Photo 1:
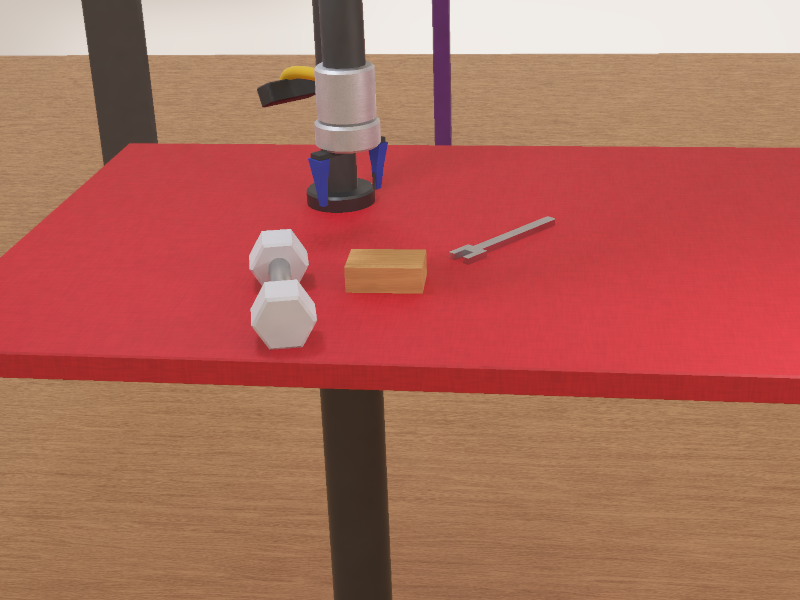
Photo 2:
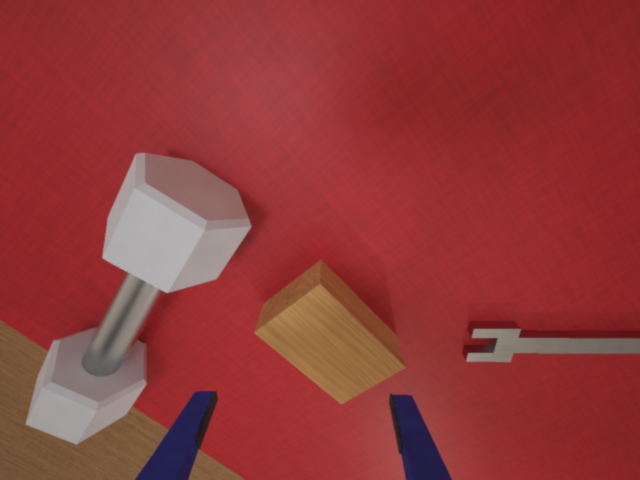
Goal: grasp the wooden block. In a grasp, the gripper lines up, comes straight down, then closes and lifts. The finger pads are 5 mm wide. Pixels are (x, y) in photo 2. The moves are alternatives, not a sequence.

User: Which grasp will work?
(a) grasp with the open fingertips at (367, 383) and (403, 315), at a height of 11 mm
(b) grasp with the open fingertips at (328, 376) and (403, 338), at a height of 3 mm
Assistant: (b)

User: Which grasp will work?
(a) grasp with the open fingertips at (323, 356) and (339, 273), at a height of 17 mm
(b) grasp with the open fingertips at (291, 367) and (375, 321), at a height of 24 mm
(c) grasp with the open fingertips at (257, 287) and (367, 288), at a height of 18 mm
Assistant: (b)

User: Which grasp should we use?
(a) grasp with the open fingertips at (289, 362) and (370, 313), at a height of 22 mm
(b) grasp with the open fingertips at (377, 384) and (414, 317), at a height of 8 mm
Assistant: (a)
